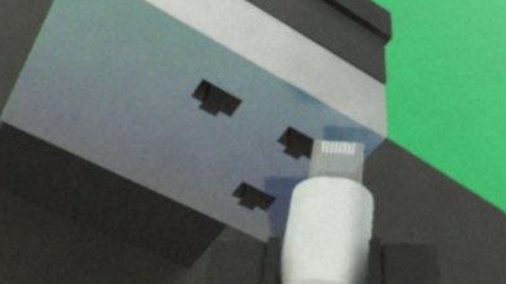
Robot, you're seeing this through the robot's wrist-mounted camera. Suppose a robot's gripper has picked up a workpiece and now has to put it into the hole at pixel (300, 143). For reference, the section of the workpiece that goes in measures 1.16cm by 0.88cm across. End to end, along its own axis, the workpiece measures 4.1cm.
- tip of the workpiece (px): (339, 151)
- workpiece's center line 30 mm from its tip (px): (325, 252)
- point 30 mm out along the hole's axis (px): (293, 222)
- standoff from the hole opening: 2.17 cm
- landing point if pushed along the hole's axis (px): (340, 96)
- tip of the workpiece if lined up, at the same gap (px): (295, 199)
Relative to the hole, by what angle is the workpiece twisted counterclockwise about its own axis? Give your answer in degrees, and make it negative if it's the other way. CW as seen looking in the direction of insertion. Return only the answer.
+35
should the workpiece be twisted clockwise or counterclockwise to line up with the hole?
clockwise
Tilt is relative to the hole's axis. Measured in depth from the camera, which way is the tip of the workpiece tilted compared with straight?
Toward the camera
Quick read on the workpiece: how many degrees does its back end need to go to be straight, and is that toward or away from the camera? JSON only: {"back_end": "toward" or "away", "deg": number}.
{"back_end": "toward", "deg": 4}
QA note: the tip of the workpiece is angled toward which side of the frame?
Right
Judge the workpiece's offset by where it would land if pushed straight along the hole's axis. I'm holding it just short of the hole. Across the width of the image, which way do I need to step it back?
To the left.
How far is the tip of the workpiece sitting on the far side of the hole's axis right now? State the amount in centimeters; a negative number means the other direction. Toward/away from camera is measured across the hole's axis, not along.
-1.70
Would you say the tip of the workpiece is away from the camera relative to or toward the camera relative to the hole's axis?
toward
